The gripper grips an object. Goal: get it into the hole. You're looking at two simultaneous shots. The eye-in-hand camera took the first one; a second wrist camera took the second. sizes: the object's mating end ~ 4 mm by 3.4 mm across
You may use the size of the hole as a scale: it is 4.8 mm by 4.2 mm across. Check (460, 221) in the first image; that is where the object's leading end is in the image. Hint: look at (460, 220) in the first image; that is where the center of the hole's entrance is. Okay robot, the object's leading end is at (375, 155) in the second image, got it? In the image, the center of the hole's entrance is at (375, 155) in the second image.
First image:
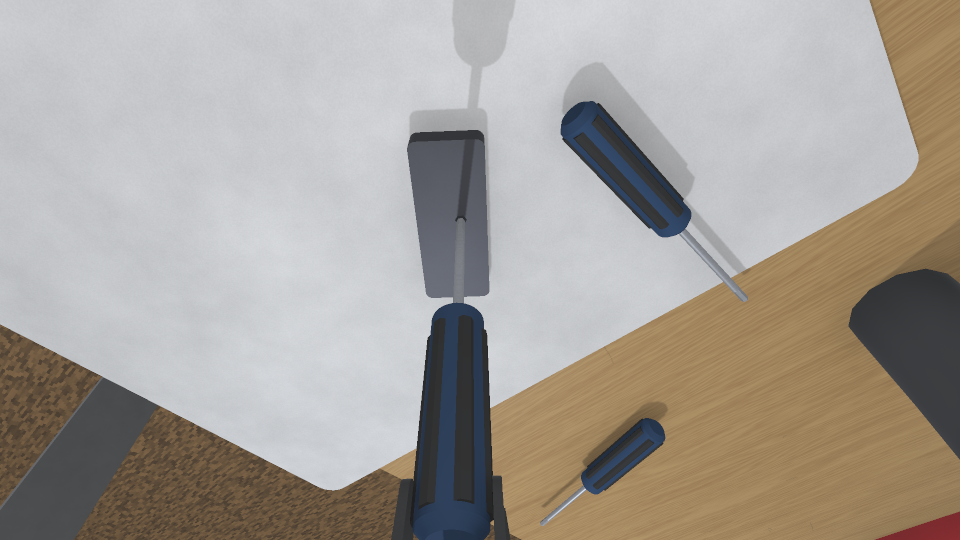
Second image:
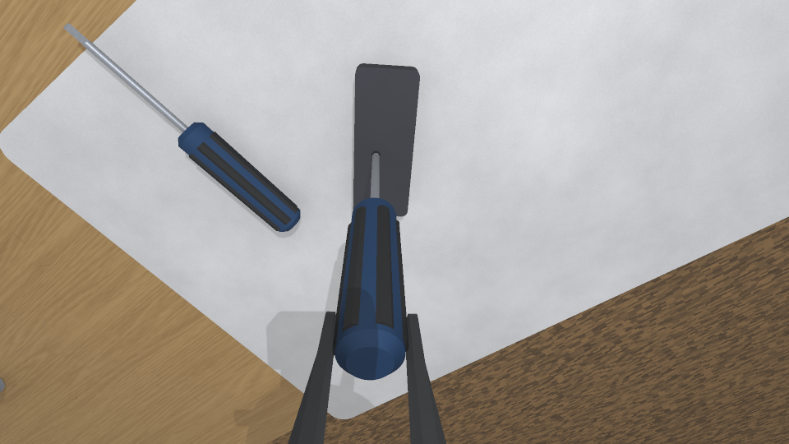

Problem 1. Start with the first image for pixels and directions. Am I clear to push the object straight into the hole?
Yes. It's lined up and straight, so slide it straight in.
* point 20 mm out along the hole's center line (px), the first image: (460, 243)
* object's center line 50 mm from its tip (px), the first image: (458, 288)
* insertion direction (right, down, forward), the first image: [-0.02, -0.59, 0.80]
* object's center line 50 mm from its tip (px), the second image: (374, 196)
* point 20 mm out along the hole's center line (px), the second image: (375, 169)
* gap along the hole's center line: 1.0 mm
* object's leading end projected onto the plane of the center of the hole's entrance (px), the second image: (375, 155)
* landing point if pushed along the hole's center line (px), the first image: (460, 220)
